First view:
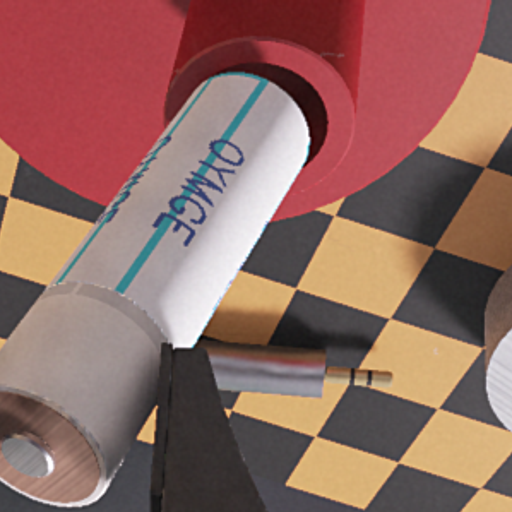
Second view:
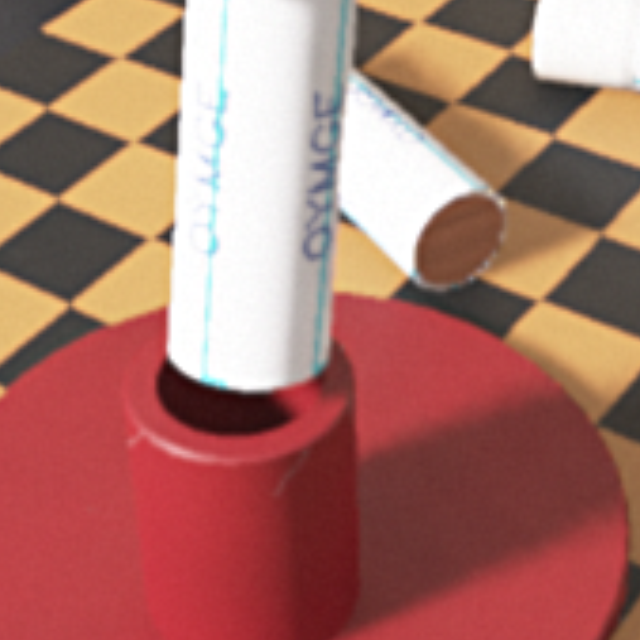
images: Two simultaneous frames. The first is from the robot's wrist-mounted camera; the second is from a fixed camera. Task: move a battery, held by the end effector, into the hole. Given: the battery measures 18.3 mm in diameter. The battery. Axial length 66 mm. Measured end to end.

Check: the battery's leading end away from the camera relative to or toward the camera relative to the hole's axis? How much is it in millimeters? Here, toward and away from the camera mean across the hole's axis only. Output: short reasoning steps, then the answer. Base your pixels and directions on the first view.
The first view: leading end at x=247, y=130, hole at x=257, y=123
The second view: leading end at x=249, y=353, hole at x=239, y=379
Let g be the gap along the axis, d the offset away from the first view's camera, and s the offset to the right in the first view
s ≈ -1.3 mm
In the first view it looks 1.1 mm out along the axis: 0.57 g + 0.82 d + 0.01 s = 1.1
In the second view it looks 1.4 mm across the axis (right is positive): -0.88 d - 0.47 s = 1.4
Solving: g = 3.2 mm, d = -0.9 mm
Answer: Toward, 0.9 mm
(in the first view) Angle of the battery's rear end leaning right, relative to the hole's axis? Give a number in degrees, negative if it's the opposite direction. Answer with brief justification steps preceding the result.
Leading end at x=247, y=130
50 mm back along its center line: x=91, y=360
If it were straight, that would be at x=200, y=389
The difference has a component of 113.3 px left
At about 8.74 px/mm, that's 113.3 / 8.74 = 13.0 mm
Its rear end leans asin(13.0 / 50) = 15° that way, so its leading end points right
Answer: -15
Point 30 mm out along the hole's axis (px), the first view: x=233, y=262
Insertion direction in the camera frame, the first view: [0.19, -0.74, 0.65]
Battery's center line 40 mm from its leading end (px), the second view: x=271, y=26
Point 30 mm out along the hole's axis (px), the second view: x=224, y=169
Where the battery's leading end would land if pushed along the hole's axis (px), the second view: x=250, y=374
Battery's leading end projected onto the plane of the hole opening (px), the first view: x=249, y=117
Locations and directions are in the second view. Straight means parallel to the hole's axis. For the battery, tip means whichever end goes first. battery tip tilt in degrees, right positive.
-7
